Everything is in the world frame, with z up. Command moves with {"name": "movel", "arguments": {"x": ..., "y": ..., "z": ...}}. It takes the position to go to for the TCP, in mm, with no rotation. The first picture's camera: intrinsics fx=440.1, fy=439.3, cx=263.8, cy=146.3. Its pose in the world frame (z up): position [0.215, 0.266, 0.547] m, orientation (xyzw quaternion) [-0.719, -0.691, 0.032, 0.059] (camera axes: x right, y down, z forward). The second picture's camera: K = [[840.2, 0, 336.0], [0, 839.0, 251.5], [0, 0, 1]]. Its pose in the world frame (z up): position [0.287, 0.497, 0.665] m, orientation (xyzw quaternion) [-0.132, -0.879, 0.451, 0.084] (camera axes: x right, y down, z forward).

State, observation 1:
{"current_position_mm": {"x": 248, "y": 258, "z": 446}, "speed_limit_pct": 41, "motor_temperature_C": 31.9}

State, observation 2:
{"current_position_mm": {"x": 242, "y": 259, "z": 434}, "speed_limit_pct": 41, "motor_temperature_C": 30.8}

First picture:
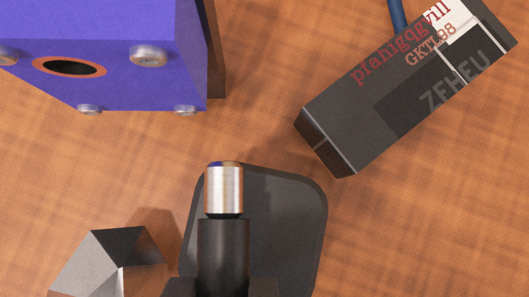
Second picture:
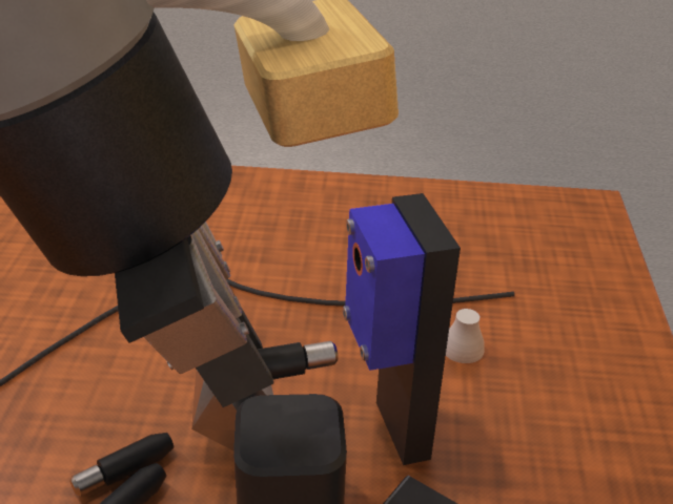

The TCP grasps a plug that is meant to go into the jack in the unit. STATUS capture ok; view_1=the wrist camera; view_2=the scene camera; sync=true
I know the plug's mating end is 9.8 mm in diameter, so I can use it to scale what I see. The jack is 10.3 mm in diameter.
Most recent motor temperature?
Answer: 30.8 C
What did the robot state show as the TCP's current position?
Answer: {"x": 242, "y": 259, "z": 434}
